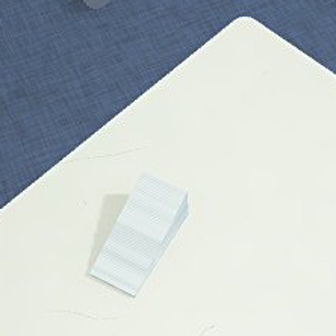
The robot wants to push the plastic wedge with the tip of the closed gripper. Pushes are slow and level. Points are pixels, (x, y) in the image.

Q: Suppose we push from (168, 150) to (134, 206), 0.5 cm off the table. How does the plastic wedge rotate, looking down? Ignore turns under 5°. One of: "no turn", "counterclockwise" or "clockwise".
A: counterclockwise

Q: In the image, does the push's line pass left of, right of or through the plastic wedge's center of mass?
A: Left of it

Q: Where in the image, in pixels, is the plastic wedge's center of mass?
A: (146, 226)

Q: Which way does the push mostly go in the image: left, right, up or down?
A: down
